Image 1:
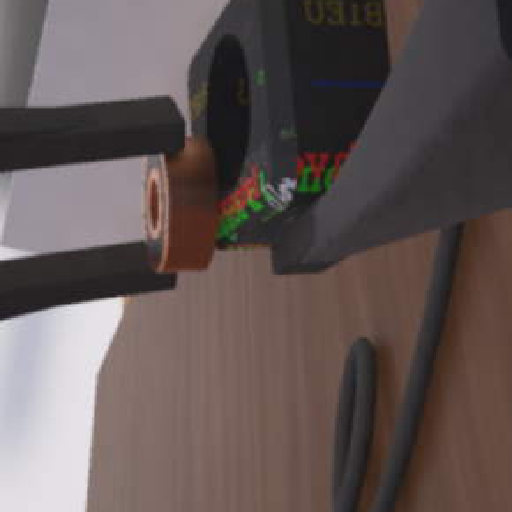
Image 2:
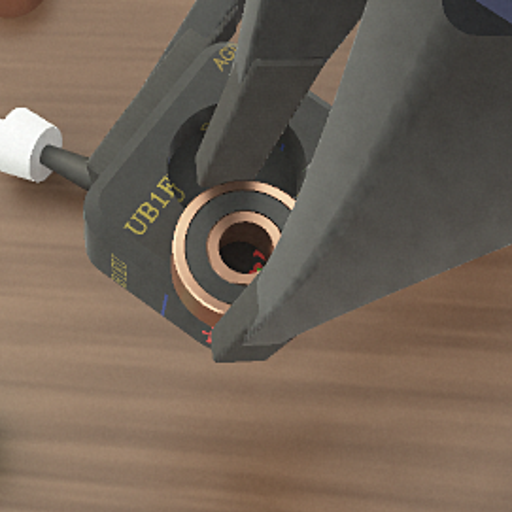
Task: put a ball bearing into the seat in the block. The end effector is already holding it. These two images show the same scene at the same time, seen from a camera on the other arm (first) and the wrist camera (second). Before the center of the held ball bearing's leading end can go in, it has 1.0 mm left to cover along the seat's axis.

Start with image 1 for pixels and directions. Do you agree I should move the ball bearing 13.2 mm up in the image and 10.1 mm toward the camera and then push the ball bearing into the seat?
Yes. It's already straight, so go ahead.
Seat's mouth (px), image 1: [226, 113]
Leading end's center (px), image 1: [201, 204]
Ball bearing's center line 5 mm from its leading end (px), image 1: [169, 204]
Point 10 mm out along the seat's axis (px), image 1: [157, 113]
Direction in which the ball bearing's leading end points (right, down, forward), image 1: [0.97, -0.04, 0.22]
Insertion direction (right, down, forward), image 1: [0.97, -0.05, 0.24]
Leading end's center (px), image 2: [239, 266]
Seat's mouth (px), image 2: [237, 166]
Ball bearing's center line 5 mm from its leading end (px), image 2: [243, 253]
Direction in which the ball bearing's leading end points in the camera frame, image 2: [-0.02, 0.16, 0.99]
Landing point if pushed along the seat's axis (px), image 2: [238, 268]
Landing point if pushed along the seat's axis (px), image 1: [207, 204]
